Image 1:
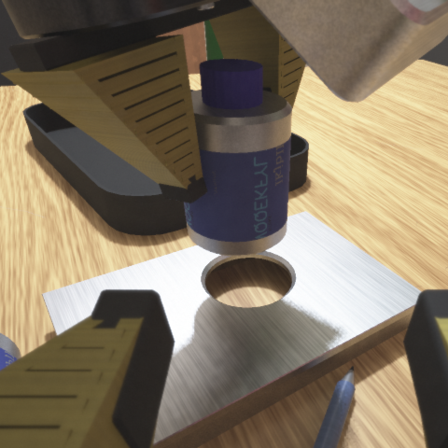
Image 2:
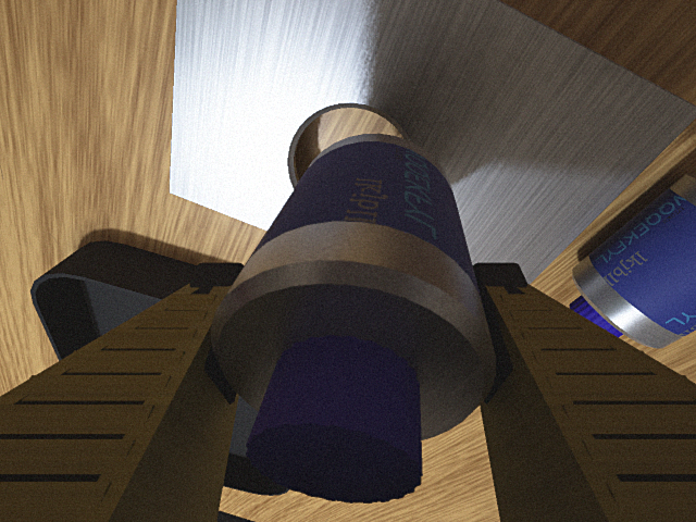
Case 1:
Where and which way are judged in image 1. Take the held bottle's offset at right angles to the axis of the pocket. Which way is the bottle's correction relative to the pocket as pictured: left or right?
Right
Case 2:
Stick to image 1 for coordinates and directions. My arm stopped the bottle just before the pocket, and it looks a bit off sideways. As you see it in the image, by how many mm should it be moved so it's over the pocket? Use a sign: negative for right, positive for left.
-5 mm
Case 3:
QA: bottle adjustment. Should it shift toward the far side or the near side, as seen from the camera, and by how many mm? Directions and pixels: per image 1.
Far side, 11 mm
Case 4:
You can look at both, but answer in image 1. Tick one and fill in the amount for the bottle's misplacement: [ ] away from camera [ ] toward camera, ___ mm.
Toward camera, 11 mm
